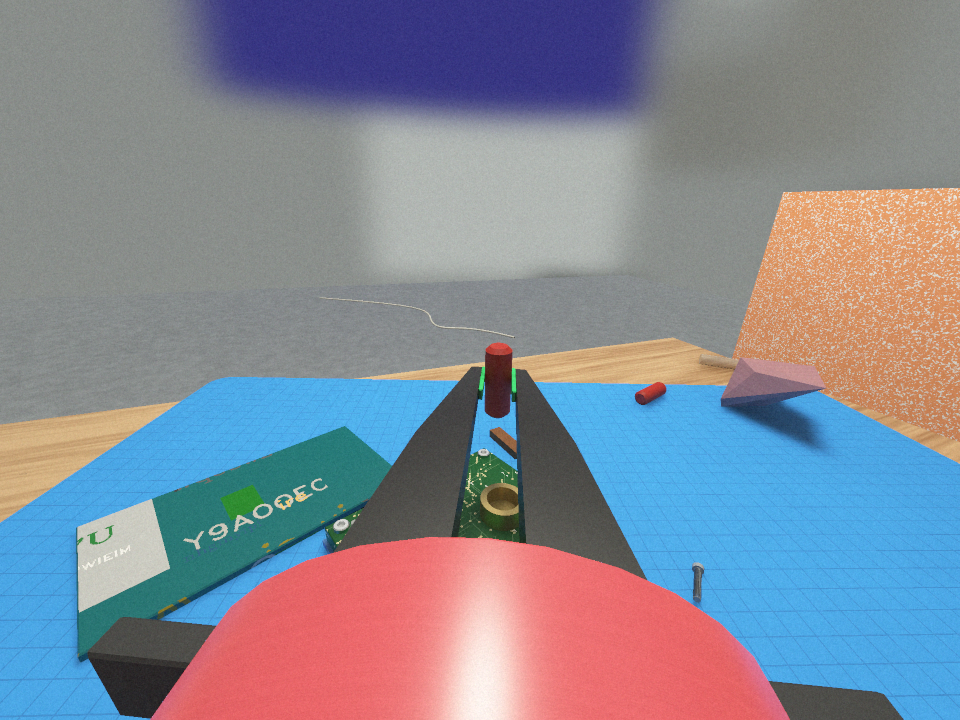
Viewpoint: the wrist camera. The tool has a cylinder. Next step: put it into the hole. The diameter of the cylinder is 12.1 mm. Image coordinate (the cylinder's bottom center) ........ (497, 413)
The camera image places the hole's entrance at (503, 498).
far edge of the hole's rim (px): (503, 487)
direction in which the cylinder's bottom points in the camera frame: [-0.01, 0.92, 0.39]
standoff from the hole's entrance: 35.2 mm
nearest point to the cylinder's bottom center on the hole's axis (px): (507, 434)
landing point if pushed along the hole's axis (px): (493, 474)
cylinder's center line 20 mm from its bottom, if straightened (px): (499, 375)
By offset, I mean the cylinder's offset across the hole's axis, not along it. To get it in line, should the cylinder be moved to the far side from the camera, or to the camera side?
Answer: To the camera side, 16.8 mm.
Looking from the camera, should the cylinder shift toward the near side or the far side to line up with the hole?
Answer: Near side
